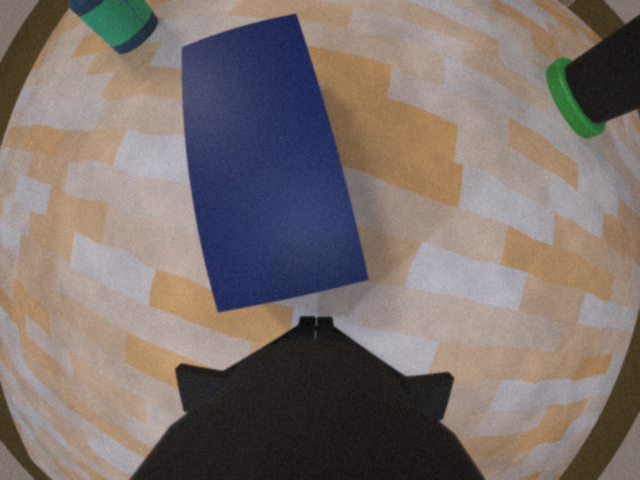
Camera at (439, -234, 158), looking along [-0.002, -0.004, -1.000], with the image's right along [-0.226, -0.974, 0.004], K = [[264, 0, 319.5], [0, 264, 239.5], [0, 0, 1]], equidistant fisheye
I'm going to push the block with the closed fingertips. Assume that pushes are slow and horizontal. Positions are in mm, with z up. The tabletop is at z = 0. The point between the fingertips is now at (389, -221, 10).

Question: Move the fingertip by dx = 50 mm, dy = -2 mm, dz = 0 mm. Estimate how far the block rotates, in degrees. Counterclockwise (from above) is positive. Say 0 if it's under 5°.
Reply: 0

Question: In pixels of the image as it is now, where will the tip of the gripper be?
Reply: (299, 244)

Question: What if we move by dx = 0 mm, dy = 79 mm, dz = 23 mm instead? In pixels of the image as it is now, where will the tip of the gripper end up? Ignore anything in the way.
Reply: (181, 362)

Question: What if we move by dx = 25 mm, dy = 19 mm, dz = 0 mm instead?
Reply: (273, 295)

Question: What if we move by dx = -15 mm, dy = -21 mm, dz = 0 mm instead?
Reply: (356, 342)

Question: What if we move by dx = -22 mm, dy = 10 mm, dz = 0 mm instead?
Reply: (309, 364)
